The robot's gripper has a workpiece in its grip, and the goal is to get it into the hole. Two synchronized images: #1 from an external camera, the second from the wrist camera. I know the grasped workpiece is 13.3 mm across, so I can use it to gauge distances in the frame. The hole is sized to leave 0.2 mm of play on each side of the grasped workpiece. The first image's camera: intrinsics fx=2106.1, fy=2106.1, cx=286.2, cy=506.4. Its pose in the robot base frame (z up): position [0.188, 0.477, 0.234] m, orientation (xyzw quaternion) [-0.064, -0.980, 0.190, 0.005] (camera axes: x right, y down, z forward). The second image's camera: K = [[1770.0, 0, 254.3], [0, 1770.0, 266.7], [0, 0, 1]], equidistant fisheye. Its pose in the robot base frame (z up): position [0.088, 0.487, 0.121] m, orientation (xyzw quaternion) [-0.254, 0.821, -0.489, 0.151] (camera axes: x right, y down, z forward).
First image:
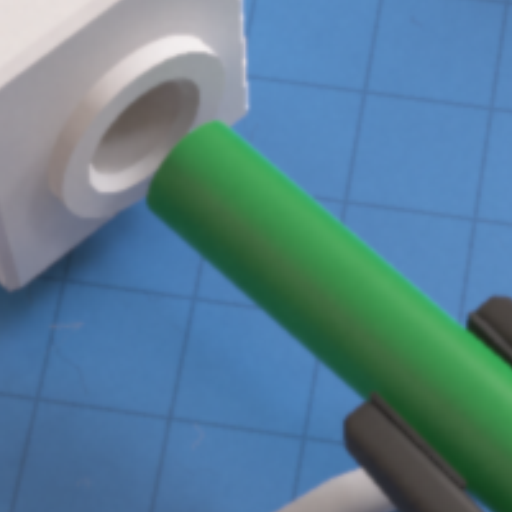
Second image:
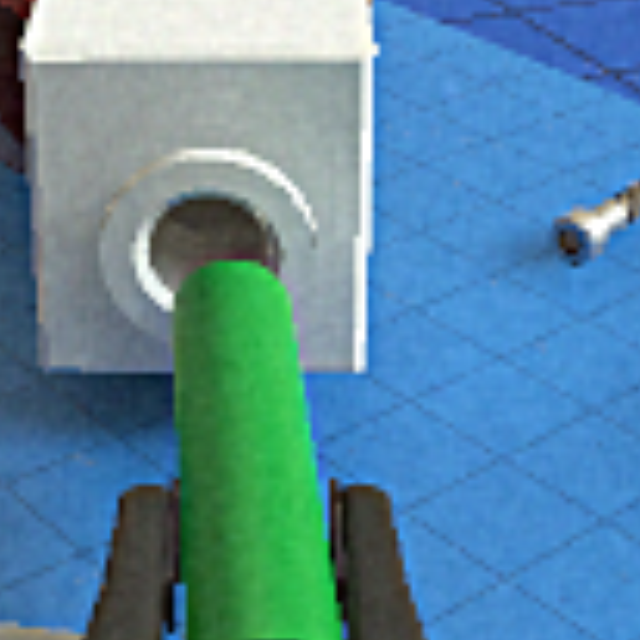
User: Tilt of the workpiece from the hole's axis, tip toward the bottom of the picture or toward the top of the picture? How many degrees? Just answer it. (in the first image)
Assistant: 3 degrees down
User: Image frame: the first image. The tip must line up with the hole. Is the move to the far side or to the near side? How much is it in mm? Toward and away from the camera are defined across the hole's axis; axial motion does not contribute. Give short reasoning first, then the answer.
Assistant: The first image: tip at (187, 167), hole at (145, 136)
The second image: tip at (231, 312), hole at (207, 256)
Let g be the gap along the axis, d the offset away from the first image's camera, and s the offset downward in the first image
s ≈ -0.8 mm
In the first image it looks 6.0 mm out along the axis: 0.9 g + 0.44 d = 6.0
In the second image it looks 6.1 mm out along the axis: 0.47 g + 0.81 d + 0.34 s = 6.1
Solving: g = 3.9 mm, d = 5.6 mm
Final answer: 5.6 mm to the near side
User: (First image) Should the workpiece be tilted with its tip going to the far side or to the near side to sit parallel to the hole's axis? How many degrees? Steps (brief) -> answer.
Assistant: If it were straight, the workpiece would be seen about 65° from end-on
It's seen about 66° from end-on
Its rear end leans 66 - 65 = 1° to the far side, so its tip points to the near side
Final answer: 1 degree to the far side
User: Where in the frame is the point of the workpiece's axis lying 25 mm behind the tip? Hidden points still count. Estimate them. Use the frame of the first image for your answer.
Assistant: (342, 302)
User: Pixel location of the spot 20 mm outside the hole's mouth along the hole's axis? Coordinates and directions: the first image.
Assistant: (261, 251)
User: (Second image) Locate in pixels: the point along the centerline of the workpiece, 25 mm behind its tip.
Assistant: (243, 438)
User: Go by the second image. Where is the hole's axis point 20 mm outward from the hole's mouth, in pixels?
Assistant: (203, 349)
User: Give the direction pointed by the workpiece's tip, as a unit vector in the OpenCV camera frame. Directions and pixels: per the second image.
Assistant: [-0.06, -0.48, 0.88]
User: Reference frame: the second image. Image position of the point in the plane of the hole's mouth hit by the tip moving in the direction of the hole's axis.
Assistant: (231, 295)
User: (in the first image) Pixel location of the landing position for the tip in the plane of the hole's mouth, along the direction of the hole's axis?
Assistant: (165, 145)
